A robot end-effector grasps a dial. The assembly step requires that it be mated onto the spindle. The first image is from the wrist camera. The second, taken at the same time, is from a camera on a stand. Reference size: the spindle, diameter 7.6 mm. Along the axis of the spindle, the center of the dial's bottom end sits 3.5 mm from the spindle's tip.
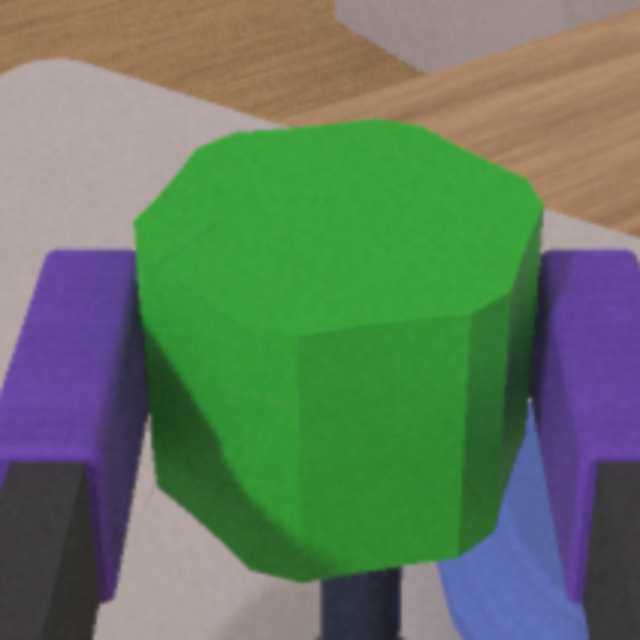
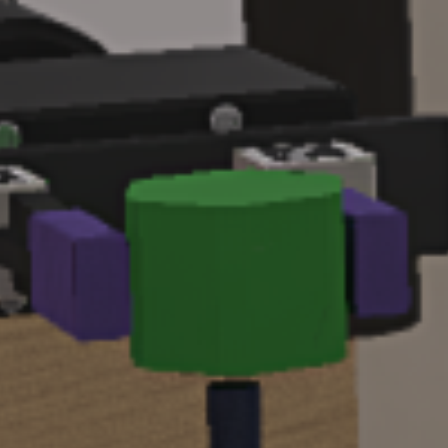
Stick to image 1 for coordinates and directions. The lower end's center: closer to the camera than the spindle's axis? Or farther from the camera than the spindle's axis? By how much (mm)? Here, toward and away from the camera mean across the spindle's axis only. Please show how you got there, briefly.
Image 1: lower end at (340,446), spindle at (362,457)
Image 2: lower end at (240,354), spindle at (233,384)
Let g be the gap along the axis, d the offset away from image 1's camera, and s the offset to the right in image 1
s ≈ -1.9 mm
In image 1 it looks 0.9 mm out along the axis: 0.75 g + 0.66 d + 0.01 s = 0.9
In image 2 it looks 4.0 mm out along the axis: 0.98 g - 0.19 d - 0.05 s = 4.0
Solving: g = 3.5 mm, d = -2.6 mm
Final answer: closer, 2.6 mm
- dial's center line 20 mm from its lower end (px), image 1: (340,248)
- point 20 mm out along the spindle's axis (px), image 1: (364,267)
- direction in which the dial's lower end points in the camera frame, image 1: [0.00, 0.88, 0.47]
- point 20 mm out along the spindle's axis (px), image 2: (228,240)
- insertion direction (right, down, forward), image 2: [0.04, 0.97, 0.25]
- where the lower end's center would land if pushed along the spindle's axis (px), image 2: (241,379)
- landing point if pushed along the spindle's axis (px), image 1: (340,478)
